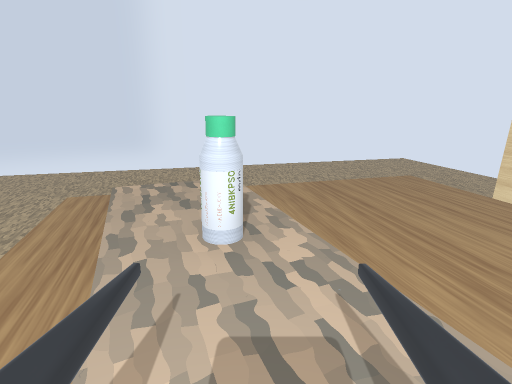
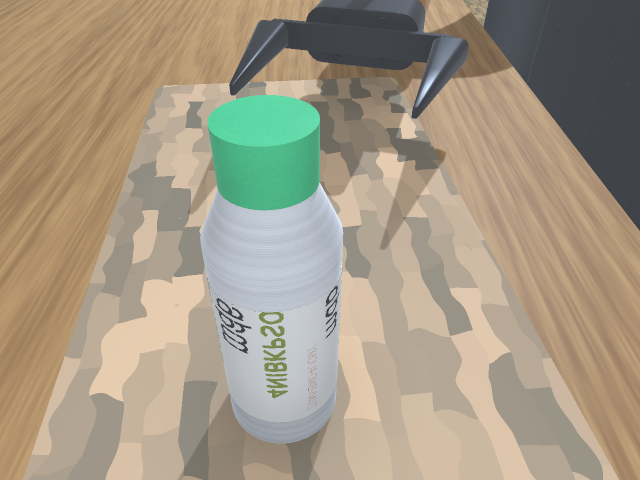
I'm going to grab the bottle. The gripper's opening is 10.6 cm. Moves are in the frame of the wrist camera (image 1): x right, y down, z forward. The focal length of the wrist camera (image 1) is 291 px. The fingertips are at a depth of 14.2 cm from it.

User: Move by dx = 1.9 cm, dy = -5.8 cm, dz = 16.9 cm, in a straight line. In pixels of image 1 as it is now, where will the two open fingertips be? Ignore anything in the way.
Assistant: (221, 171) and (320, 172)

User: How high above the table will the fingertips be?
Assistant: 6.3 cm

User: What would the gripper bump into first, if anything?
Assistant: The bottle
